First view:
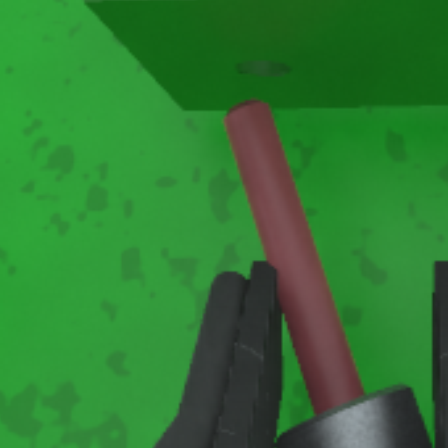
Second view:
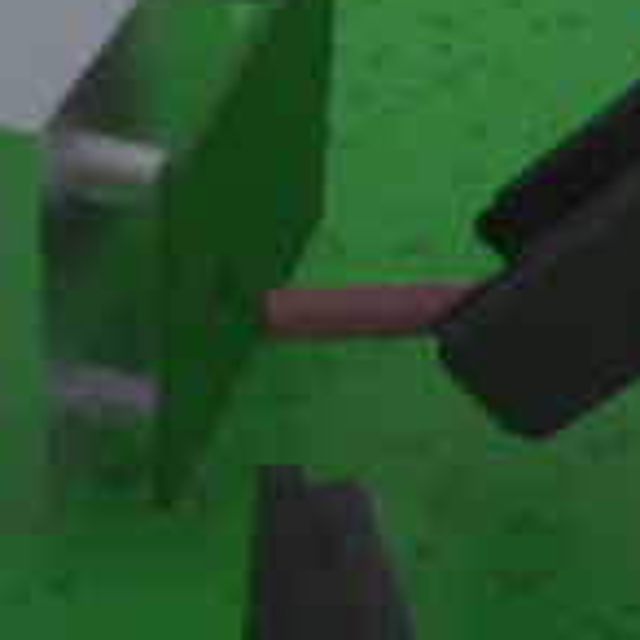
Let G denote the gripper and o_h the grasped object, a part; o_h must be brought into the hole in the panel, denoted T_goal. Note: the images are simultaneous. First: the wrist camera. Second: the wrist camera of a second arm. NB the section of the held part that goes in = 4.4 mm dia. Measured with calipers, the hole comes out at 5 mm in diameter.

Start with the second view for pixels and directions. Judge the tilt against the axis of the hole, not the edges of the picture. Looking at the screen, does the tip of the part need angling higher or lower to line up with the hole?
Higher
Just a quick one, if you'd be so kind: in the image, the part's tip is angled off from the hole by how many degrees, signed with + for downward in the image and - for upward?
+14°
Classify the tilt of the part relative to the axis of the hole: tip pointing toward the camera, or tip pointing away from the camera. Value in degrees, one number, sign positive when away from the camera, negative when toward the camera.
-16
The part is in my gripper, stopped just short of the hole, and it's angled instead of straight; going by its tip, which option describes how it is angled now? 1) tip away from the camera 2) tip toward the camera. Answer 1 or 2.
2
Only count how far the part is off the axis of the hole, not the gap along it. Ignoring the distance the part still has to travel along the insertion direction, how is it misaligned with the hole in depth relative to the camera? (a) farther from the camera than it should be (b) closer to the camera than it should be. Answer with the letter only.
b
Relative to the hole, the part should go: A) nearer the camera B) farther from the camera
B
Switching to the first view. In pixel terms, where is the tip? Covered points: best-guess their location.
(243, 106)
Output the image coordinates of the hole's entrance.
(262, 68)
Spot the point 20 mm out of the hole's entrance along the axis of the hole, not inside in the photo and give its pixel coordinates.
(250, 299)
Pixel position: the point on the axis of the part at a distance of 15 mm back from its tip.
(295, 267)
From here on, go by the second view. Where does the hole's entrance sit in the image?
(221, 294)
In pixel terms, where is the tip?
(256, 316)
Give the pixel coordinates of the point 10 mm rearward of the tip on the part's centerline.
(383, 312)
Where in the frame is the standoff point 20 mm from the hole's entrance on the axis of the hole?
(466, 344)
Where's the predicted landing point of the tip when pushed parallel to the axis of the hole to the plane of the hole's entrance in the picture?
(214, 307)
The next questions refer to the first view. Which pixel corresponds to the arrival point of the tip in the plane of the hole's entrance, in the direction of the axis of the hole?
(246, 69)
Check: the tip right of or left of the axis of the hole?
left
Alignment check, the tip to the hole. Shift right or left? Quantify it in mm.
right, 1.5 mm
